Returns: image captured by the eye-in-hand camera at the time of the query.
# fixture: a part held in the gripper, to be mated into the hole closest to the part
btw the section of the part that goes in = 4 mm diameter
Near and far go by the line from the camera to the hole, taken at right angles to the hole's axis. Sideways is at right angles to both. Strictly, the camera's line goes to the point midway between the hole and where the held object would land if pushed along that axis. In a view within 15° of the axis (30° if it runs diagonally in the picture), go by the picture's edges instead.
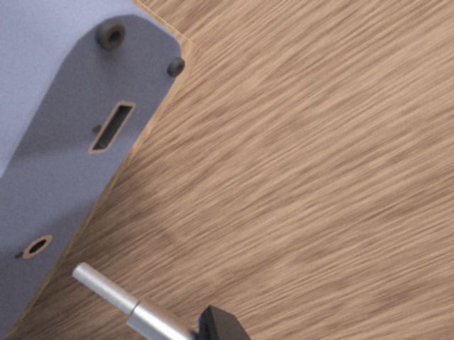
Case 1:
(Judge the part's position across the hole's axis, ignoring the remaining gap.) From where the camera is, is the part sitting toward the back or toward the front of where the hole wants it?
front
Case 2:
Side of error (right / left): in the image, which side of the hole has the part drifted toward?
Right
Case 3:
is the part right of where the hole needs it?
yes
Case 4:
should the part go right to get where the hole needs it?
no
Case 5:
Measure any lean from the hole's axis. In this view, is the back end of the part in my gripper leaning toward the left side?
No
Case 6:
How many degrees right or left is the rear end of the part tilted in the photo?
8° right.
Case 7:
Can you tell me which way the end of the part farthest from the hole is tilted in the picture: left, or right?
Right
